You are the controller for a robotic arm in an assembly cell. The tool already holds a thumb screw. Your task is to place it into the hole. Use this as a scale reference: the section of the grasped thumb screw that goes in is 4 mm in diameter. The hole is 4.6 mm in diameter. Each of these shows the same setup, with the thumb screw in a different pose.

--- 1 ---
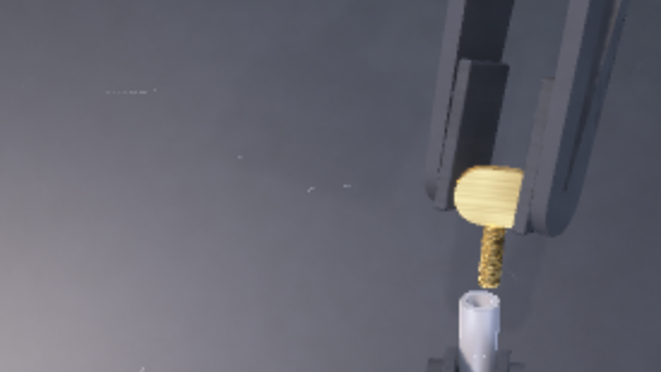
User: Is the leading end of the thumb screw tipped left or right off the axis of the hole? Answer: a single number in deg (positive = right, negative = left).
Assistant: -3.2
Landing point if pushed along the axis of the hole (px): (488, 294)

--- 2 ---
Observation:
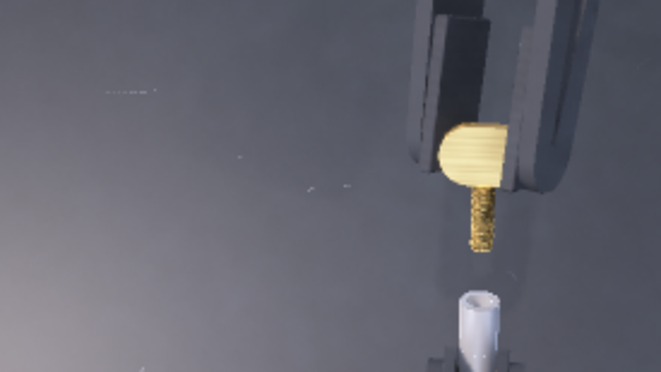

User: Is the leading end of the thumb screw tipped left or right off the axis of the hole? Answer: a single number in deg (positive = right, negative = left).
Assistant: 0.0
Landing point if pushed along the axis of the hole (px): (479, 300)

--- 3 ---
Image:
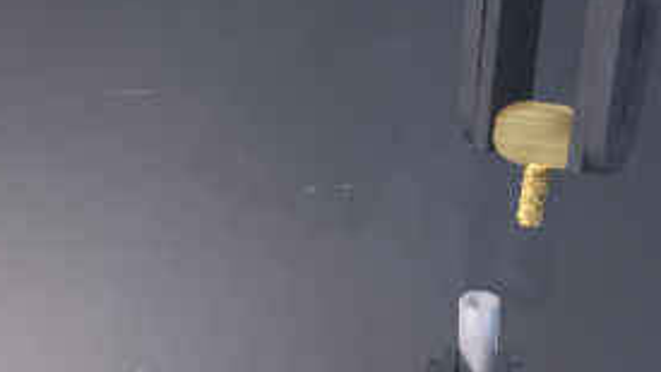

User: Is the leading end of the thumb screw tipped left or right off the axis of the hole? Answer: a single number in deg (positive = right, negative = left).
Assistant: -3.7
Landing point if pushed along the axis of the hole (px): (522, 314)

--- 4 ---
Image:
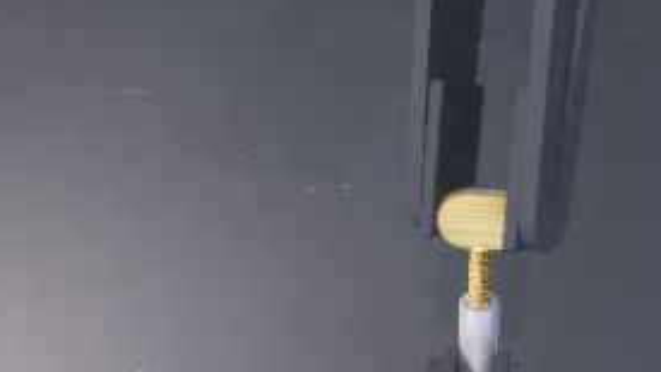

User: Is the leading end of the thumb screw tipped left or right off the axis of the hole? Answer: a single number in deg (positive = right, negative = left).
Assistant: -0.9
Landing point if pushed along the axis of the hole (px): (478, 305)

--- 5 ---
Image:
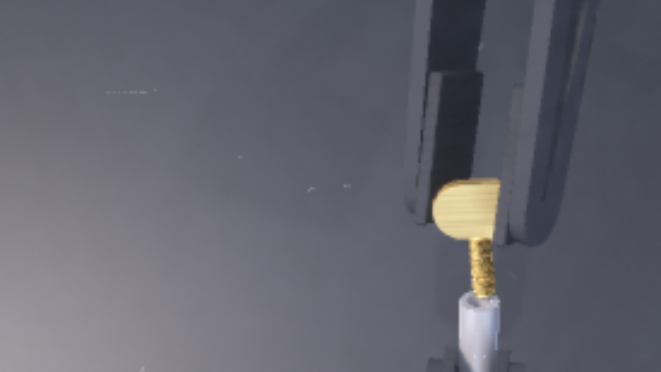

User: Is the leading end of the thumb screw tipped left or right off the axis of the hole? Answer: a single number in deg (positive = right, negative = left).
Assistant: +5.7
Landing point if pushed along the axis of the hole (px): (483, 298)

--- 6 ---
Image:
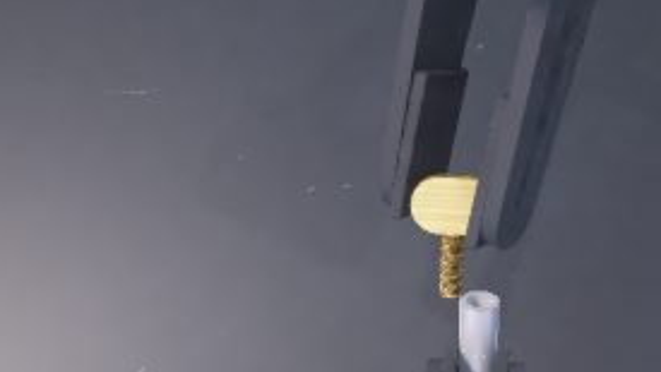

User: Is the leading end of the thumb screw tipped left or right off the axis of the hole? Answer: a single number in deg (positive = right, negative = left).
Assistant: -1.2
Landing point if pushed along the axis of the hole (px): (450, 295)

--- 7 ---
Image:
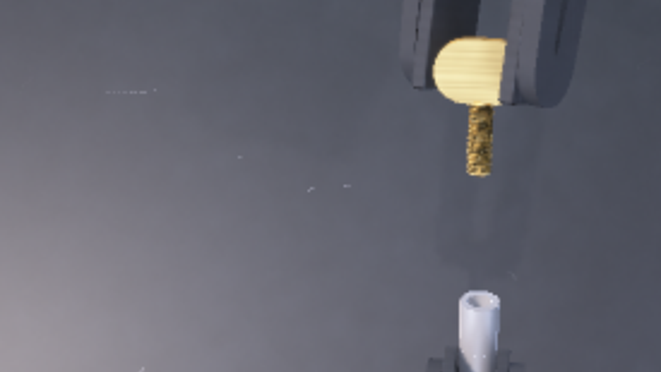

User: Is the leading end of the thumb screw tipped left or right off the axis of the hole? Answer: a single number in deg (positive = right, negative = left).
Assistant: 0.0
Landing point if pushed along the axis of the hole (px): (474, 305)

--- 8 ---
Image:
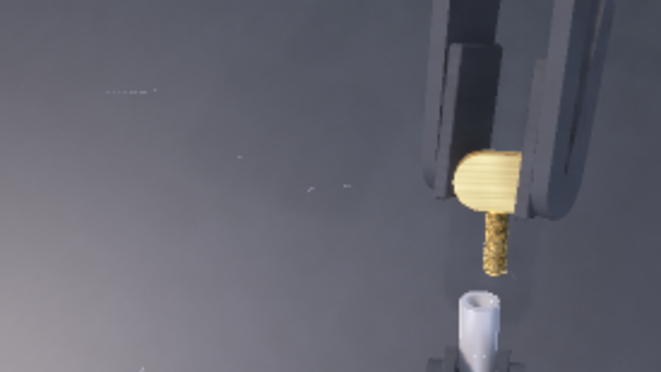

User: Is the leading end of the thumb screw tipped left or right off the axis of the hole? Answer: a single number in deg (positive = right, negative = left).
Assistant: +0.4
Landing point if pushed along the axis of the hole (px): (493, 298)
